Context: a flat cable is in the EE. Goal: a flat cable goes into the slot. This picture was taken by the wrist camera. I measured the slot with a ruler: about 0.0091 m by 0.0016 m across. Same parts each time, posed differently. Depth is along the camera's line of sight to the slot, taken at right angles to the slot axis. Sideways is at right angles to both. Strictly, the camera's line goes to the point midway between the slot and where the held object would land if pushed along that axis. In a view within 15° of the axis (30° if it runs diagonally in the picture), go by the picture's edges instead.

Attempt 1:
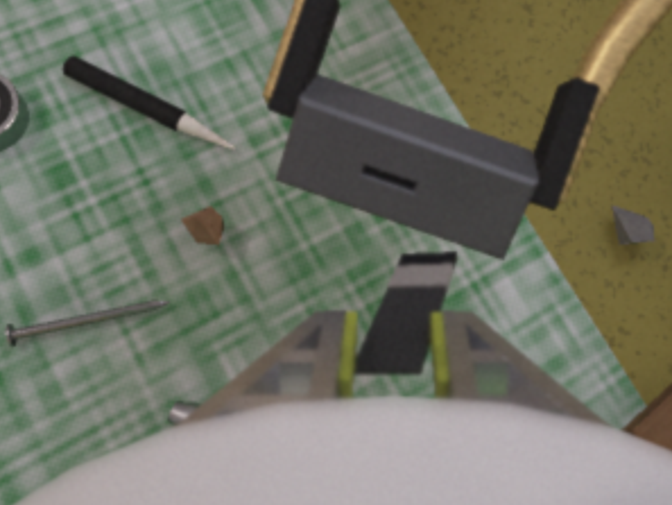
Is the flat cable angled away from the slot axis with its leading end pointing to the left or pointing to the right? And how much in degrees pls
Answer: 6° right
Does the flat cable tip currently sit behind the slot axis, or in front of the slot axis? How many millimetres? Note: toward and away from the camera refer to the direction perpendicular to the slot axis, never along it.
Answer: 6.6 mm behind
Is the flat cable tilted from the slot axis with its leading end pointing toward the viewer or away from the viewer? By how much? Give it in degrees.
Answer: 3° toward
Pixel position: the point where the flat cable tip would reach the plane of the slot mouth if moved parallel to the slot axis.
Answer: (433, 226)
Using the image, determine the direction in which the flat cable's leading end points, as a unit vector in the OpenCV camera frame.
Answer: [0.21, -0.40, 0.89]

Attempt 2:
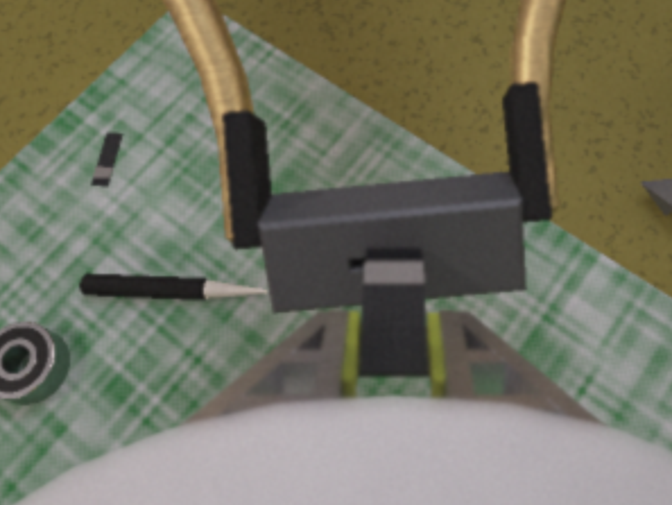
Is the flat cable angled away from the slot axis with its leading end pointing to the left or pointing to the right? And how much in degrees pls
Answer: 1° left
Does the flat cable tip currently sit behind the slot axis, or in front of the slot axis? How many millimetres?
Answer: 2.3 mm in front
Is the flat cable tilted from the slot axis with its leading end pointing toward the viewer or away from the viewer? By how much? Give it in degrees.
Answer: 7° toward
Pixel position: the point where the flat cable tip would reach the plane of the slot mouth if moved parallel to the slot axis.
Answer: (394, 249)
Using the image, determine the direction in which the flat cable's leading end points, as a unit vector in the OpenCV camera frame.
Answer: [-0.01, -0.42, 0.91]

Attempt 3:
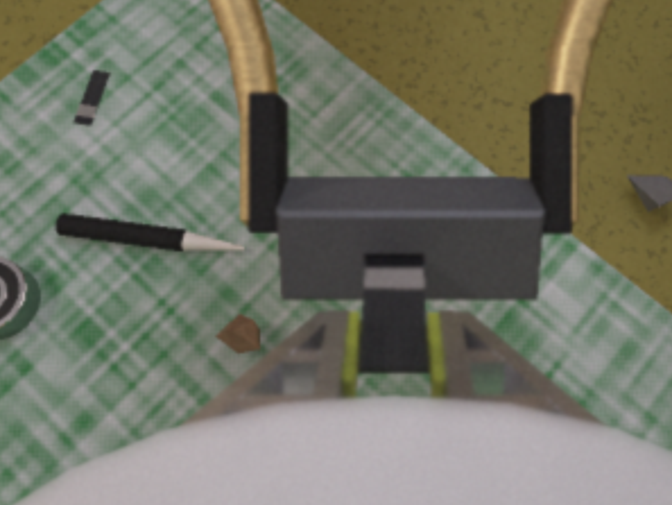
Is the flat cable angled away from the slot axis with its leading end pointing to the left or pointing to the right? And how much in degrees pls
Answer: 0°
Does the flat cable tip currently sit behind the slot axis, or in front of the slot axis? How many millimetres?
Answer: 0.0 mm
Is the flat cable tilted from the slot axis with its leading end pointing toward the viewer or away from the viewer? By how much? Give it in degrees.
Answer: 0°
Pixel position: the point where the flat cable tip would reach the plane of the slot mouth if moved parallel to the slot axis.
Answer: (394, 260)
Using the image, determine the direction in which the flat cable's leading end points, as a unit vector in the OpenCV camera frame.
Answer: [-0.01, -0.36, 0.93]

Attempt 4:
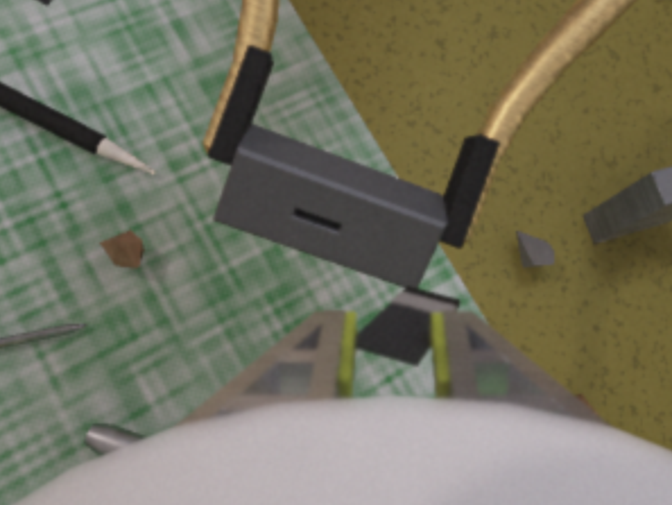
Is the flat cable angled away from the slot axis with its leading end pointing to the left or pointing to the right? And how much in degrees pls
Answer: 15° right
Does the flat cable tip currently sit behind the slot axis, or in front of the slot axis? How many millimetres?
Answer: 0.5 mm behind
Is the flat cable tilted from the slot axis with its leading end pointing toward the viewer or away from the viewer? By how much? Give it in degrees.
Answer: 14° away
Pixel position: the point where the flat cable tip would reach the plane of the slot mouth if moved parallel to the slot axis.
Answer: (427, 231)
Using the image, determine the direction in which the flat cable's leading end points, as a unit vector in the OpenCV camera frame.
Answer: [0.24, -0.10, 0.97]

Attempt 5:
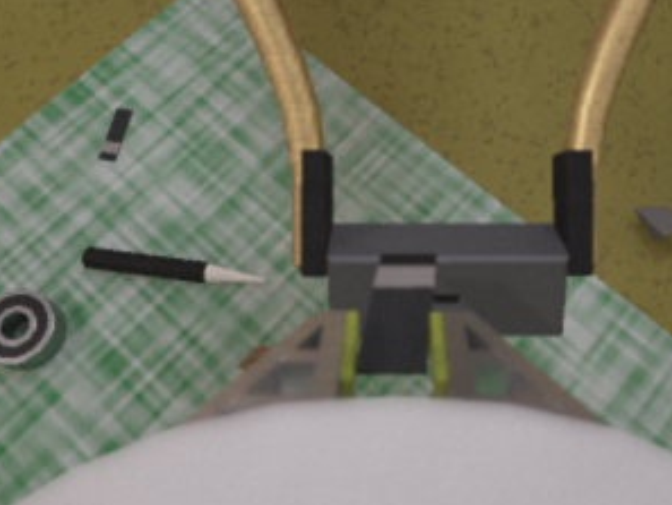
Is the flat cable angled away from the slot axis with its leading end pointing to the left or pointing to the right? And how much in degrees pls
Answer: 6° right
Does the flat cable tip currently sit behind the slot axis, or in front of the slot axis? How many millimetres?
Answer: 12.5 mm in front
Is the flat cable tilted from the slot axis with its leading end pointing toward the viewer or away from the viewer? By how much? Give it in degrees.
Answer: 3° toward
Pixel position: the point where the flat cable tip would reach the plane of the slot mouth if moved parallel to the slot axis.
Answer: (407, 235)
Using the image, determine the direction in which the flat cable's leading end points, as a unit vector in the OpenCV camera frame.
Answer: [0.08, -0.38, 0.92]

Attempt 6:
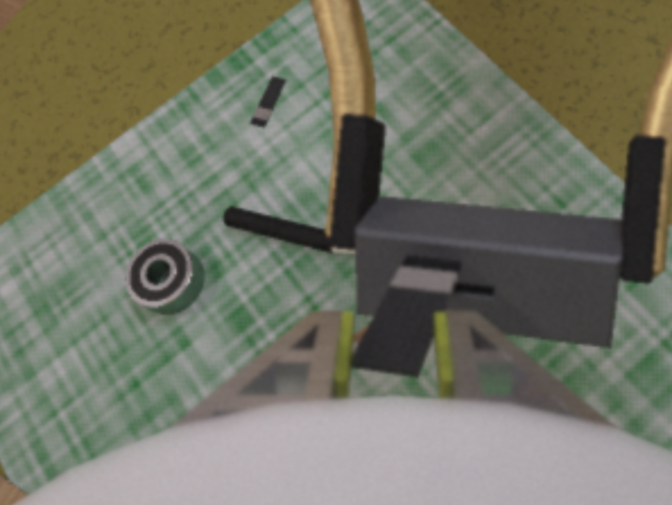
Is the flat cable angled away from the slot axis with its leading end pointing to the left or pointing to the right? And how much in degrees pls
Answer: 1° left
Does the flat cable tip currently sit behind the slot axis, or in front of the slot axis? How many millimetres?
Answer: 2.7 mm in front
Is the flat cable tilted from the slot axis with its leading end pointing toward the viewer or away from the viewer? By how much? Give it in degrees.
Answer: 1° toward
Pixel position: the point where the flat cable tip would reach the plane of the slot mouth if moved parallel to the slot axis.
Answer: (434, 259)
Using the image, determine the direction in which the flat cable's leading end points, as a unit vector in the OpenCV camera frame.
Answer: [0.24, -0.36, 0.90]

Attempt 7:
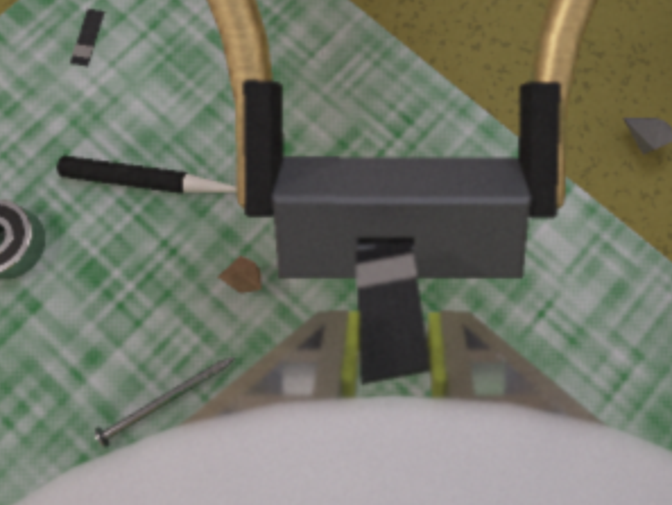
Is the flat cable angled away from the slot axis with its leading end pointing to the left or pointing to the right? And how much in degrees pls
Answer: 4° left
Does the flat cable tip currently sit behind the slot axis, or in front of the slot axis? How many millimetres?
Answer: 2.3 mm in front
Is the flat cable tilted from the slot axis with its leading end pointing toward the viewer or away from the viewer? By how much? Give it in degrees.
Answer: 1° away
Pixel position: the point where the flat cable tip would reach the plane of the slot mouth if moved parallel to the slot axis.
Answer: (384, 230)
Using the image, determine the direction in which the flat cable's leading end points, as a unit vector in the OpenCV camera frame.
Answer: [-0.07, -0.45, 0.89]
